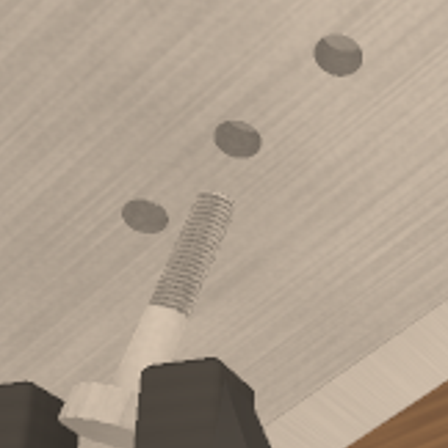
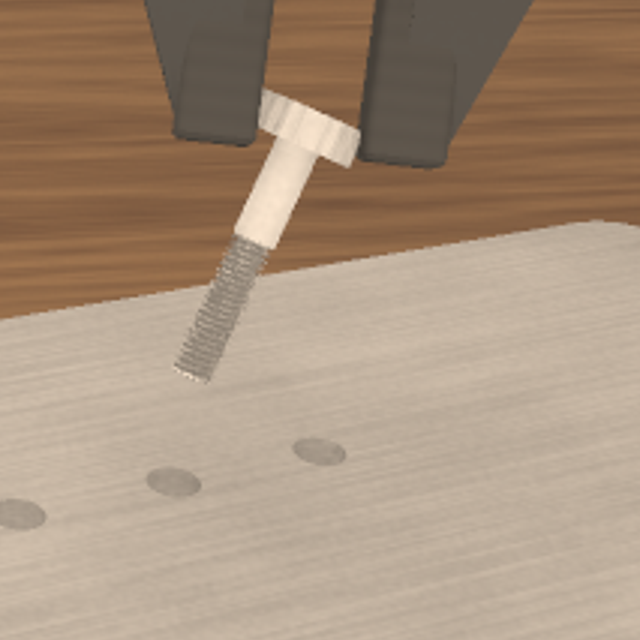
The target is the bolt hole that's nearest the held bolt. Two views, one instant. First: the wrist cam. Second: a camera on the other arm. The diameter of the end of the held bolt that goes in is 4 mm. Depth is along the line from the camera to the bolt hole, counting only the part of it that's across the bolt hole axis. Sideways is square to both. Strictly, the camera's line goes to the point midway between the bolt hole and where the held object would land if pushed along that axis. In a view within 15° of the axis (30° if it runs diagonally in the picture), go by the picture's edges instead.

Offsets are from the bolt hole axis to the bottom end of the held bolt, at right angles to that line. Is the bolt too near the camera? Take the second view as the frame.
No

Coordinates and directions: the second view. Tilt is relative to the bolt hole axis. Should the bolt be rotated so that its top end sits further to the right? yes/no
no

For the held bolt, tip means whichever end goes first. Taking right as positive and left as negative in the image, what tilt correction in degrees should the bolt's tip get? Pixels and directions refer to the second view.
17°

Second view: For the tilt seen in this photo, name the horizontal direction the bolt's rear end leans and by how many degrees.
Right, 17°

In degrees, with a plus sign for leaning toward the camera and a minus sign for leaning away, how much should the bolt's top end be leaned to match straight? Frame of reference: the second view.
+23°

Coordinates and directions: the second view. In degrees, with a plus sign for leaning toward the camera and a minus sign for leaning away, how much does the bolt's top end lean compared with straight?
-23°

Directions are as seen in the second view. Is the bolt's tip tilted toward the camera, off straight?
Yes.
